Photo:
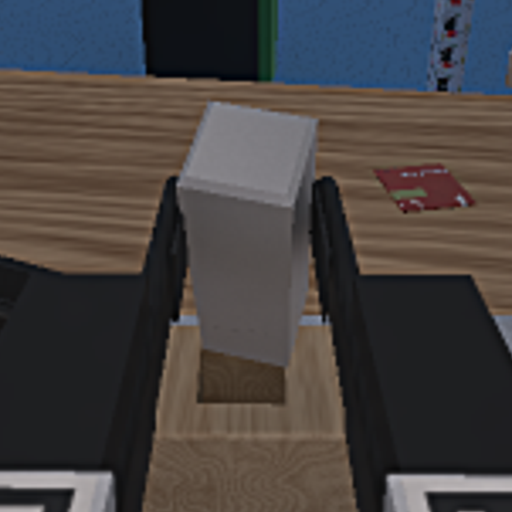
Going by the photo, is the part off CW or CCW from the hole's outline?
It's off 15° CW.
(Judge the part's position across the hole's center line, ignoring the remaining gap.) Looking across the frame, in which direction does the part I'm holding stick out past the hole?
To the right.
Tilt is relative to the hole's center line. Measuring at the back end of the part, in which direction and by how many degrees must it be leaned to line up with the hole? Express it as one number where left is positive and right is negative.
-2°
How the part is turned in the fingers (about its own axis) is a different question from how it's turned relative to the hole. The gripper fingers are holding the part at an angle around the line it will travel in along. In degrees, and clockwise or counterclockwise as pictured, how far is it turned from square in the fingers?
14 degrees, clockwise
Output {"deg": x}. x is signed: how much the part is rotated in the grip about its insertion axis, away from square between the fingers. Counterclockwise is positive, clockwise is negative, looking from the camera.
{"deg": -14}
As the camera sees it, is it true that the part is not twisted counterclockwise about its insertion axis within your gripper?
Yes
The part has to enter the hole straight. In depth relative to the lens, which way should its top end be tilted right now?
Away from the lens
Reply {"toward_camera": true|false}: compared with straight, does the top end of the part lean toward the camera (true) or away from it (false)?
{"toward_camera": true}
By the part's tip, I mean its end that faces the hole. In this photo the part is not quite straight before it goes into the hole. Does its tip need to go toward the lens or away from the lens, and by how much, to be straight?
Toward the lens, 24°
